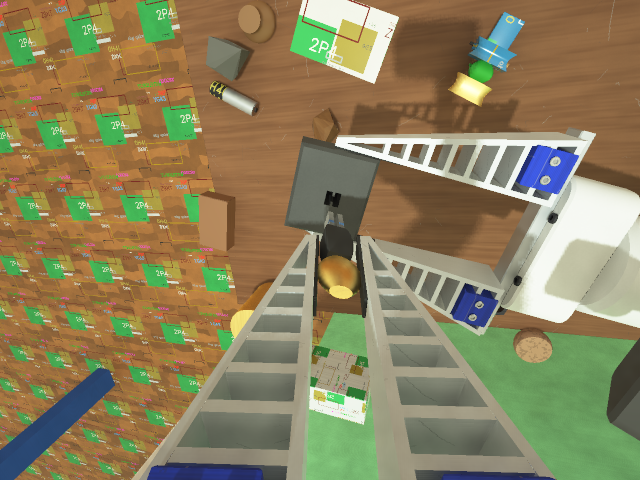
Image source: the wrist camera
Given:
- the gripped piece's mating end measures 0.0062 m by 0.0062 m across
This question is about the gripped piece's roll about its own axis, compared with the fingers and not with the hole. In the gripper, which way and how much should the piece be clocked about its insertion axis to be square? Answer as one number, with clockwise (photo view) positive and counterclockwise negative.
-15.5°

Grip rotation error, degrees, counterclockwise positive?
-15.5°

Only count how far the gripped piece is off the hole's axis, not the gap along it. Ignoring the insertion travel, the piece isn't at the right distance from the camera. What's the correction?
Bring it closer to the camera.

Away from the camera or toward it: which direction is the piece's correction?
Toward the camera.

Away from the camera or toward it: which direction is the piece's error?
Away from the camera.
